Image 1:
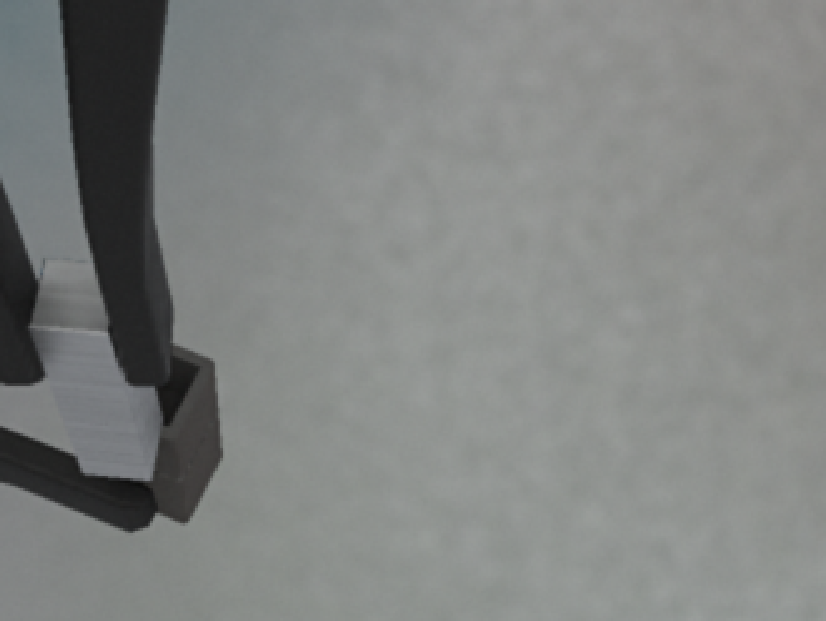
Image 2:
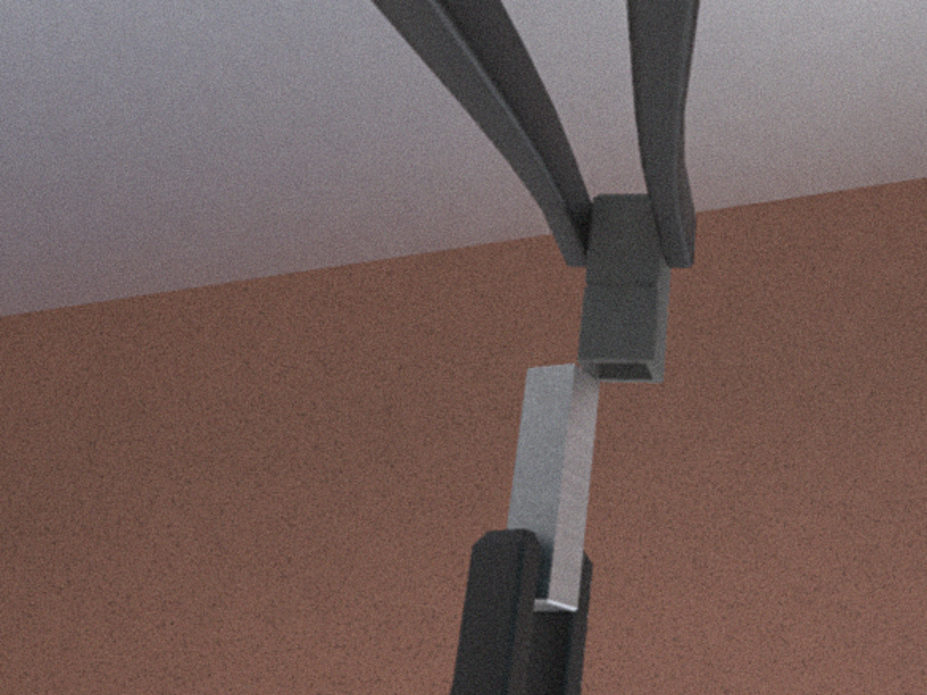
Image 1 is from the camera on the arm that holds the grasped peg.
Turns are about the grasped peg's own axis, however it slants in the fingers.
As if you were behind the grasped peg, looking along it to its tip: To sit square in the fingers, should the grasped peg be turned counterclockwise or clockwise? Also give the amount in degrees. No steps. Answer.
Counterclockwise, 6°
